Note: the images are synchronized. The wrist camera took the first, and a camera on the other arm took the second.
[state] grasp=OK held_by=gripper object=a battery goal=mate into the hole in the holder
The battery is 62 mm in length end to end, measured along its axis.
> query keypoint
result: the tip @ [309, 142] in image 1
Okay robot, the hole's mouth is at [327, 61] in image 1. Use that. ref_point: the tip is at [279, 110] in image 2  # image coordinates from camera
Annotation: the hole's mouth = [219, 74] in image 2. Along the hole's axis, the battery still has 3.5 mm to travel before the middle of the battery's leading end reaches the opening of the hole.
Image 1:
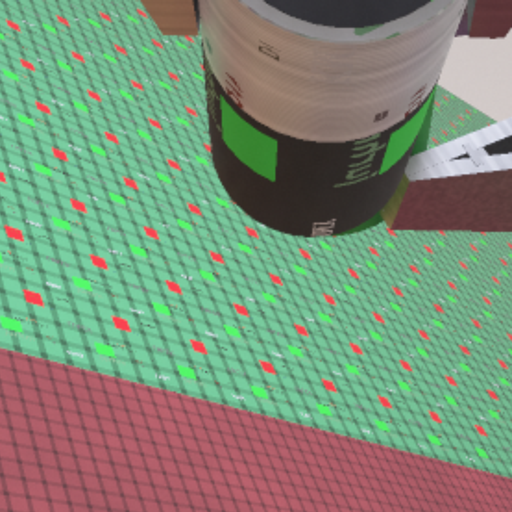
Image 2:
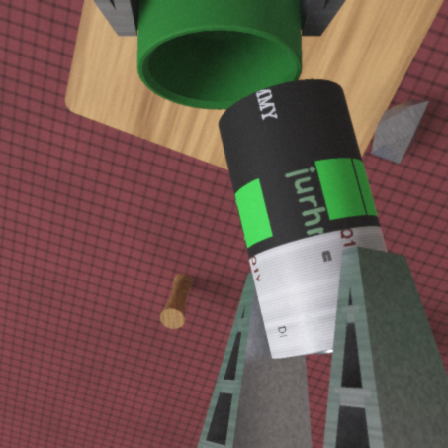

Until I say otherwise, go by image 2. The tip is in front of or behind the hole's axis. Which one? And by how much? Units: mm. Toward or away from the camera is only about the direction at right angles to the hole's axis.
12.7 mm behind
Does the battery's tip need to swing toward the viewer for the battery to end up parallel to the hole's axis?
no
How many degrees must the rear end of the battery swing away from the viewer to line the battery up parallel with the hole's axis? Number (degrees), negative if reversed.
-3
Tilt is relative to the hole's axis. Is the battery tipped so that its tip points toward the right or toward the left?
Its tip points toward the left.
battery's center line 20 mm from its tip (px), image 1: [317, 83]
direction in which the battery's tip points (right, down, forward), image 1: [-0.07, 0.12, 0.99]
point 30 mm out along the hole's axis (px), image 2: [219, 195]
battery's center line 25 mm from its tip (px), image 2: [303, 202]
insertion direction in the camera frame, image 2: [0.00, -0.98, 0.19]
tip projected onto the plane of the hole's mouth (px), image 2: [279, 97]
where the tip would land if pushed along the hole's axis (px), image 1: [309, 155]
